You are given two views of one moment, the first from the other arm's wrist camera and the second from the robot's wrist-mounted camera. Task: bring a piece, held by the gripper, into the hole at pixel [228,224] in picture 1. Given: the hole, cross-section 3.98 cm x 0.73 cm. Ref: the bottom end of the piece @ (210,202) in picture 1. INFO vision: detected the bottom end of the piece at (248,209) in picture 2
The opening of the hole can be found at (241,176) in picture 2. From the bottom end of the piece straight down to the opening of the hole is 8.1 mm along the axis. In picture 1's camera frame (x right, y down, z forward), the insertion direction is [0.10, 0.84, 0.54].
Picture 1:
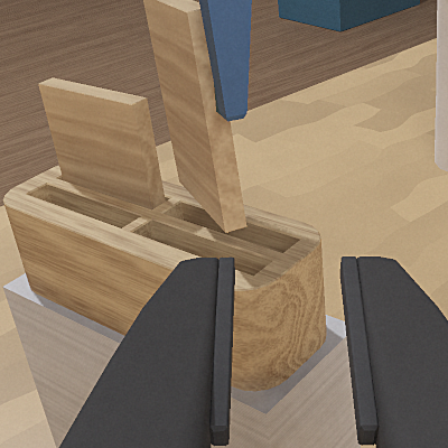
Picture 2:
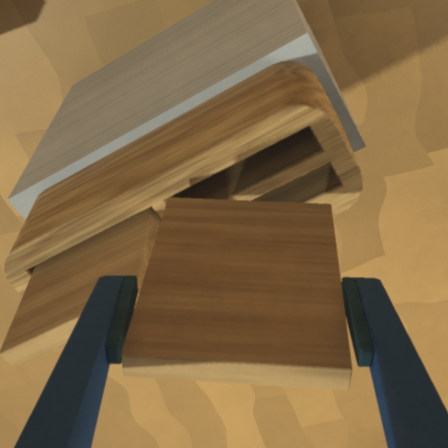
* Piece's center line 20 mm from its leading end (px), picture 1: (196,124)
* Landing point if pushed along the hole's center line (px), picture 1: (214,231)
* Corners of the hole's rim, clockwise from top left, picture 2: (164,200), (308,126), (322,150), (180,221)
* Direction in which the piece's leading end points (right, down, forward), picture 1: [0.14, 0.87, 0.47]

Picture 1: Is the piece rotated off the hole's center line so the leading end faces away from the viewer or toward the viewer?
Toward

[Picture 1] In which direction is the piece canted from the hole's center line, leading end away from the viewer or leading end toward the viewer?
Toward
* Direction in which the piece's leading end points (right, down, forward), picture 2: [0.09, -0.52, 0.85]
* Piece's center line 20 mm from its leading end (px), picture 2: (244,264)

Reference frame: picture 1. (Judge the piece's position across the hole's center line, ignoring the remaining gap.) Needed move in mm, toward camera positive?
-3 mm
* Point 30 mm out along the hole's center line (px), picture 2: (246,253)
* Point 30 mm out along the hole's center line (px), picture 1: (213,112)

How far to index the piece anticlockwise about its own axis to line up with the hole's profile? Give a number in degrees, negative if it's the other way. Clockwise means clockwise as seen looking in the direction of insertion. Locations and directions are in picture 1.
30

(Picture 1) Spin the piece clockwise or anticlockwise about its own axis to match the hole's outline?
Anticlockwise
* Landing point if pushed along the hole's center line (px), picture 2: (247,190)

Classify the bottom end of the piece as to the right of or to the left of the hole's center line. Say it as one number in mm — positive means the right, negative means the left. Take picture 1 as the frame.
-4

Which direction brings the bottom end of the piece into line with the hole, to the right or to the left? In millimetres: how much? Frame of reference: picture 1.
Right, 4 mm

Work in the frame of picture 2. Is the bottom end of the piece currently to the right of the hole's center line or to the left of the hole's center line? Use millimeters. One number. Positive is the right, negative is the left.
1

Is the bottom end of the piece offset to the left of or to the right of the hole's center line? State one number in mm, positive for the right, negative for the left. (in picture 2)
1

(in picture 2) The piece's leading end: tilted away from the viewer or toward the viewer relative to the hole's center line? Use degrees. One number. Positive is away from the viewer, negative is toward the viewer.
0
